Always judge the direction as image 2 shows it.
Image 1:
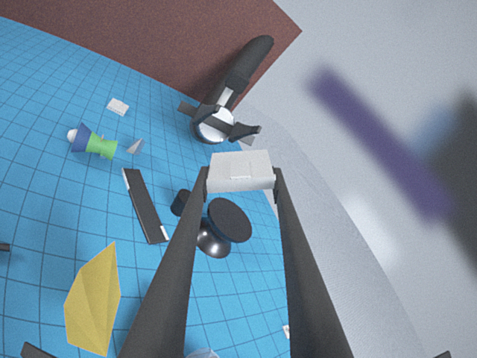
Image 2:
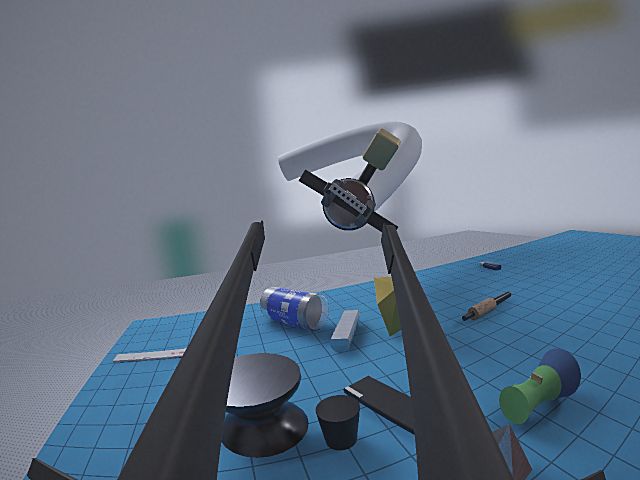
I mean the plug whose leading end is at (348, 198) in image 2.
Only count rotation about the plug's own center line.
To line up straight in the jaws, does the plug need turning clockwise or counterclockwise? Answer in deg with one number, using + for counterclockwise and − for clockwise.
5

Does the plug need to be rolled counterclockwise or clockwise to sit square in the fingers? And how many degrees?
5° counterclockwise
